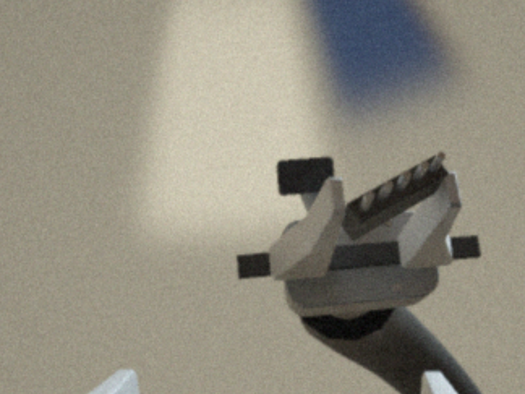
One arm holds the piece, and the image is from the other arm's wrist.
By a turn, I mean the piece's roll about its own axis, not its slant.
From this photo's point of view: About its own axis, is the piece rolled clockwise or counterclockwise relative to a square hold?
counterclockwise
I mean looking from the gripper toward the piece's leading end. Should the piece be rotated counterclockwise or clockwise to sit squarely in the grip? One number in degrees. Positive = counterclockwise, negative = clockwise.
27
